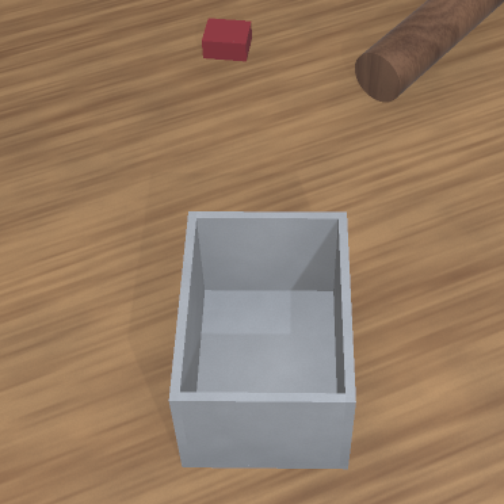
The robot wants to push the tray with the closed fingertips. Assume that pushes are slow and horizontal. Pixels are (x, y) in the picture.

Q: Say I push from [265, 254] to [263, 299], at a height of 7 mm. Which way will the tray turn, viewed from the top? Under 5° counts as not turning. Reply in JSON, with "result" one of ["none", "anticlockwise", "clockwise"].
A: {"result": "none"}
